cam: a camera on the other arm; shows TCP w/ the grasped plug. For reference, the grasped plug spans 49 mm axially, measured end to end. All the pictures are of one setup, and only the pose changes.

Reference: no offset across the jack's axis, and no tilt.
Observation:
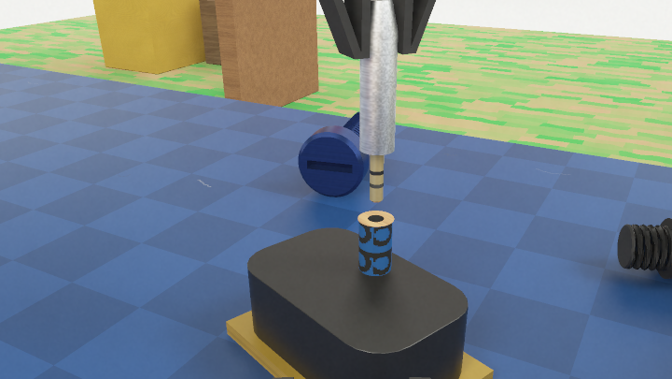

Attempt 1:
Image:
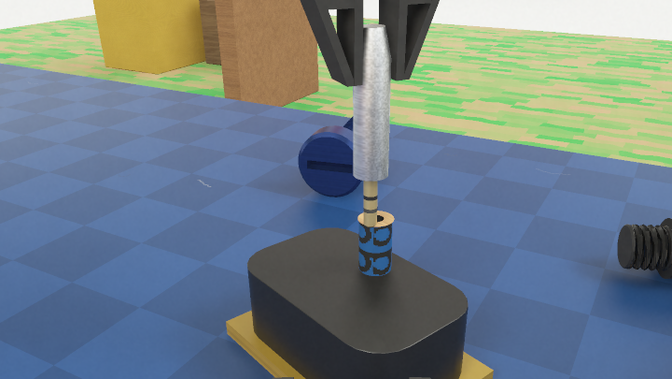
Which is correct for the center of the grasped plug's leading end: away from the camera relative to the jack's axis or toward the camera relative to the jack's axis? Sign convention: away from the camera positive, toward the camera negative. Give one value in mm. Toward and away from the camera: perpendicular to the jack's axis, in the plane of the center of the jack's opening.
-4.2

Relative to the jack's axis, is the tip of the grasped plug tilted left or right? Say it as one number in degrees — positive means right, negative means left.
0

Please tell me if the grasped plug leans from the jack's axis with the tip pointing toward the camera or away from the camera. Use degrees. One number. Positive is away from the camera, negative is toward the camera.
0

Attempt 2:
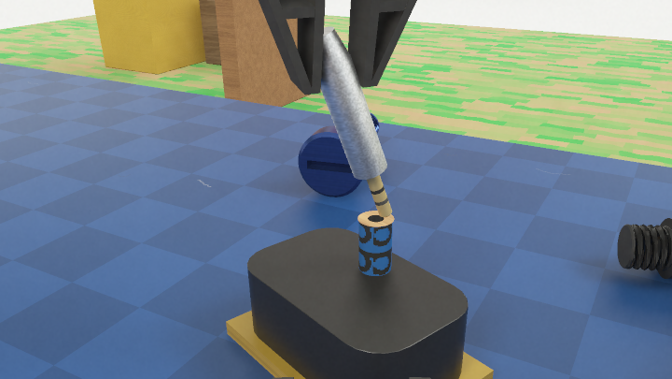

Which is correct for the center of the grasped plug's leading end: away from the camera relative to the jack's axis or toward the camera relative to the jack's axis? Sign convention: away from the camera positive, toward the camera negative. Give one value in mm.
-2.9

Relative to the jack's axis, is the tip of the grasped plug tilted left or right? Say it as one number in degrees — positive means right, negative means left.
18

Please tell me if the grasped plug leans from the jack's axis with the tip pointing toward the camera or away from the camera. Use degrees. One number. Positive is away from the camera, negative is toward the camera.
10

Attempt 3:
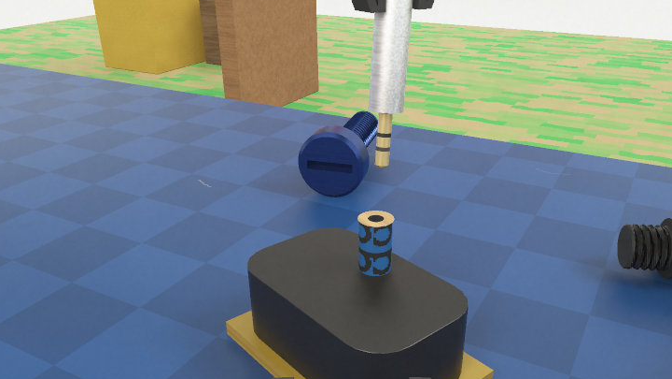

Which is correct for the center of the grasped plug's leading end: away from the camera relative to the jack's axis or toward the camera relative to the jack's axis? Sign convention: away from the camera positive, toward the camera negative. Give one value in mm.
0.7

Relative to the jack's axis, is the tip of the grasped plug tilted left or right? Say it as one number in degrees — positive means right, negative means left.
-3

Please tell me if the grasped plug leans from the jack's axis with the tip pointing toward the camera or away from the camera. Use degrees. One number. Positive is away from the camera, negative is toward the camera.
-8

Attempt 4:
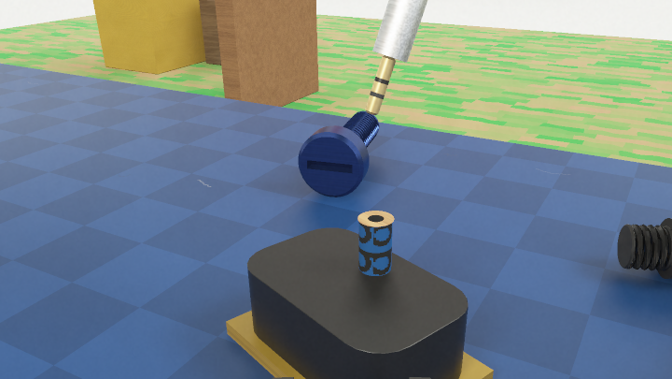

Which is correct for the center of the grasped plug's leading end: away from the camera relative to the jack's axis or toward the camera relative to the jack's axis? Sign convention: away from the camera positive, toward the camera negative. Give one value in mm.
1.6

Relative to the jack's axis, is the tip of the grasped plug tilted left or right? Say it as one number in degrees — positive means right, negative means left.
-18

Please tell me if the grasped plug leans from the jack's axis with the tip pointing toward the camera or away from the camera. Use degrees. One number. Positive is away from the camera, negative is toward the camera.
-11

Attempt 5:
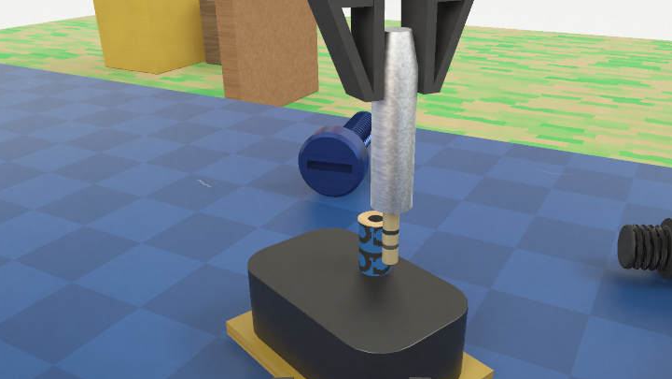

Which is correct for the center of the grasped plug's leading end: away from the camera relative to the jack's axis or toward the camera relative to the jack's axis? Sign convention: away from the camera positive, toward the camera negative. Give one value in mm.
-28.2

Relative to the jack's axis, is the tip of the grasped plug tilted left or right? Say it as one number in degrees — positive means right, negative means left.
0

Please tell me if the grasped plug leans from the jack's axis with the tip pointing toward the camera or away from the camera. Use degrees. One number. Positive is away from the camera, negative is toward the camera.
1
